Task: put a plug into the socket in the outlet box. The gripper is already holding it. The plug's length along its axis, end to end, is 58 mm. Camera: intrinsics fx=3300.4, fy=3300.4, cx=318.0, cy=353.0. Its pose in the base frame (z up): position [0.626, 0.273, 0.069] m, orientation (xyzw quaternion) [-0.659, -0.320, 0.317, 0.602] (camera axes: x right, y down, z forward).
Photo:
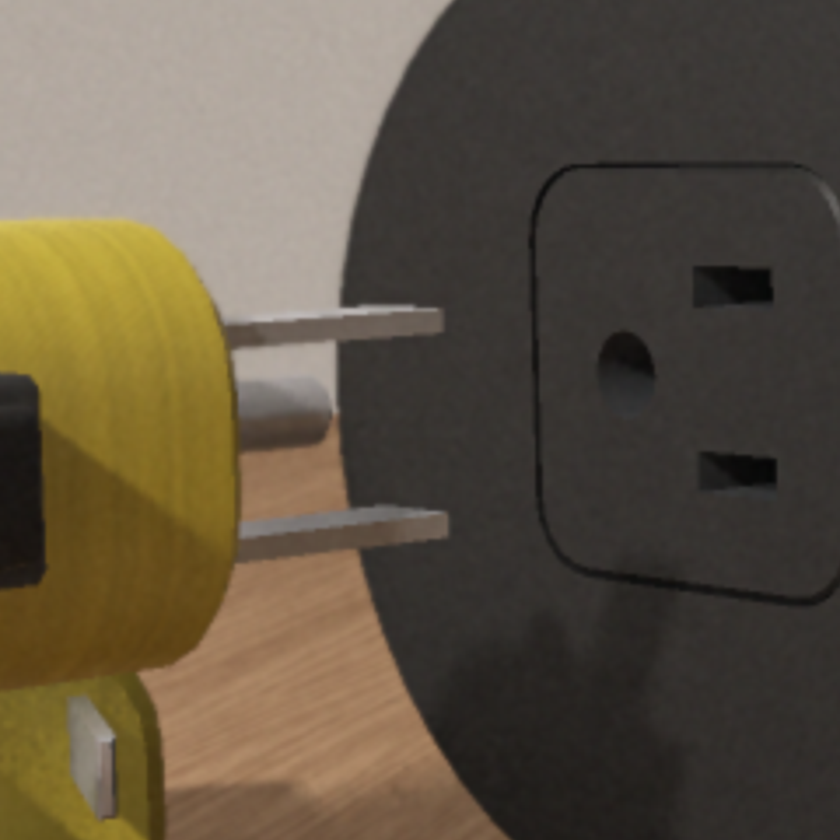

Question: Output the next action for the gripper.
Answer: It's lined up and straight, so slide it straight in.
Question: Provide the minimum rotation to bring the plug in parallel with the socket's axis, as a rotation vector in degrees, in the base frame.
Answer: [0, 0, 0]
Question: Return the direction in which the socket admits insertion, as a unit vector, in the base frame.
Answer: [0.00, 1.00, 0.00]
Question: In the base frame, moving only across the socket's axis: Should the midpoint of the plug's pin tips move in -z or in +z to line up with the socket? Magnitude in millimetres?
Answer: 0.3 mm +z
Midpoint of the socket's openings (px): x=682, y=378
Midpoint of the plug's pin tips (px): x=369, y=415
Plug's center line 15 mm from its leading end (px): x=174, y=434
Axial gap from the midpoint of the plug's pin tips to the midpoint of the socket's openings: 27.1 mm
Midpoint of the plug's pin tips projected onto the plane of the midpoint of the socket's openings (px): x=683, y=383
